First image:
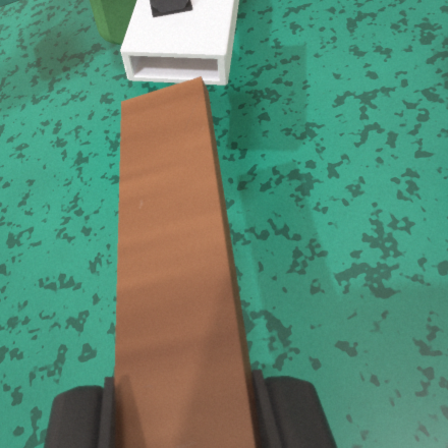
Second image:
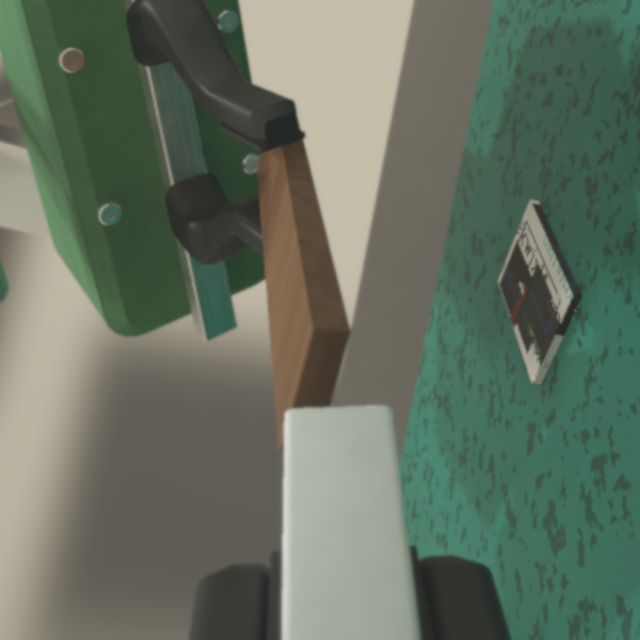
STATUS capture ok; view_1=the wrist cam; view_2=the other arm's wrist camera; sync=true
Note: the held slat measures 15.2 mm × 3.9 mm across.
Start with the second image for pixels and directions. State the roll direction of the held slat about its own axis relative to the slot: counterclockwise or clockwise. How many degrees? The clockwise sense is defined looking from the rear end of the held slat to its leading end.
14.6° counterclockwise
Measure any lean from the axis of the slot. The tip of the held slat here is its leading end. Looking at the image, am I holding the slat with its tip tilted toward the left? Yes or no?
No
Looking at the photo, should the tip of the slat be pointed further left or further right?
It should be pointed further left.
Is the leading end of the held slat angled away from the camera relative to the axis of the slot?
No
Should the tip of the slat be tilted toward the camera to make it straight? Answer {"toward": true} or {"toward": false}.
{"toward": false}
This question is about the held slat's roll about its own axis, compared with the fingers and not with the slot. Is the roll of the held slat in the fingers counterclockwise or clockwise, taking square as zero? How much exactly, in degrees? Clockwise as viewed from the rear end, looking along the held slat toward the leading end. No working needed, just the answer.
20.6° counterclockwise
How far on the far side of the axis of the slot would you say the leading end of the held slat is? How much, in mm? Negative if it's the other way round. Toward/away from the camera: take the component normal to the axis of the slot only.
-0.1
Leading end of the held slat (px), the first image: x=164, y=95
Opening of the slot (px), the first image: x=174, y=68
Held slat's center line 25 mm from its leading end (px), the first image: x=172, y=213
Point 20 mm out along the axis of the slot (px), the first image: x=154, y=153
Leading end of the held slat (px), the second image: x=314, y=394
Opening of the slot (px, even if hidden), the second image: x=337, y=476
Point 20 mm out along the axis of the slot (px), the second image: x=329, y=310
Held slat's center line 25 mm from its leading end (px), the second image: x=294, y=267
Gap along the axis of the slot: 8.8 mm
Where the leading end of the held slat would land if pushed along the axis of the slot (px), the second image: x=316, y=476
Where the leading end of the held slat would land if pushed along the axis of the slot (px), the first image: x=172, y=61
